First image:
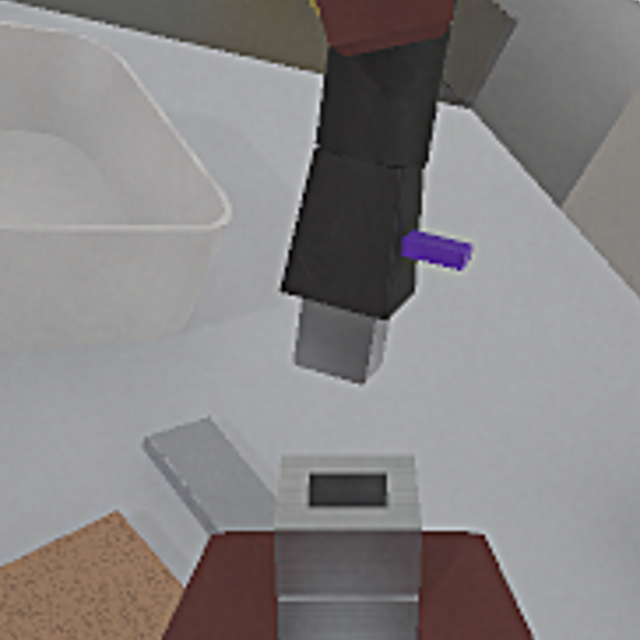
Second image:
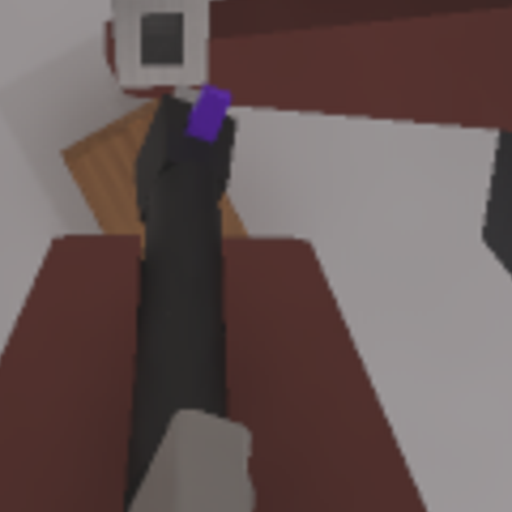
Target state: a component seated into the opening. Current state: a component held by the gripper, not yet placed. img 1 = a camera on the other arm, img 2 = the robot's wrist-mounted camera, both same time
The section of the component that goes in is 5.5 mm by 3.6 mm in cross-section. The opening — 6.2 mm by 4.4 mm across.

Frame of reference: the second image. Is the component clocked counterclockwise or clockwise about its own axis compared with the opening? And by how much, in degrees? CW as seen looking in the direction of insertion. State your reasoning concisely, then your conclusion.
Across its tip, its midline runs from (167, 107) to (204, 120)
Matched to the opening, that would run from (165, 113) to (205, 113)
So it's rolled about 21° clockwise
So: Clockwise, 21°

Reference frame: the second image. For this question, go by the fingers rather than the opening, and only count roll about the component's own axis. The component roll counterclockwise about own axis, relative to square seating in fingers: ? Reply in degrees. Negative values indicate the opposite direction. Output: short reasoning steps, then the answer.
Across its tip, its midline runs from (167, 107) to (204, 120)
Square in the fingers, that would run from (165, 113) to (205, 113)
So it's rolled about 21° clockwise
So: -21

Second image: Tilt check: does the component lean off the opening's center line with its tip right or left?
Right

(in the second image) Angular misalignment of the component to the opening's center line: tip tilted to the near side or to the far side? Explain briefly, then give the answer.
If it were straight, the component would be seen about 35° from end-on
It's seen about 27° from end-on
Its rear end leans 35 - 27 = 8° to the near side, so its tip points to the far side
So: Far side
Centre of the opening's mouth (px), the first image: (347, 489)
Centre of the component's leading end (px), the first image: (337, 366)
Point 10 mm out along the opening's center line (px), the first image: (347, 381)
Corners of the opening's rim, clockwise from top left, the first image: (309, 472), (386, 472), (388, 507), (307, 507)
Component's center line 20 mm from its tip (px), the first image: (381, 86)
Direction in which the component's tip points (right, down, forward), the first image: [-0.14, 0.92, 0.36]
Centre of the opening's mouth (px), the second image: (162, 40)
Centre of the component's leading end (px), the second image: (185, 113)
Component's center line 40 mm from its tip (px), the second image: (178, 415)
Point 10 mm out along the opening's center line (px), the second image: (170, 95)
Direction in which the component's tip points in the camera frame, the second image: [0.04, -0.34, 0.94]
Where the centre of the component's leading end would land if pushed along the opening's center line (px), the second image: (174, 45)
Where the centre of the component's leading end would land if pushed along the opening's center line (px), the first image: (338, 499)
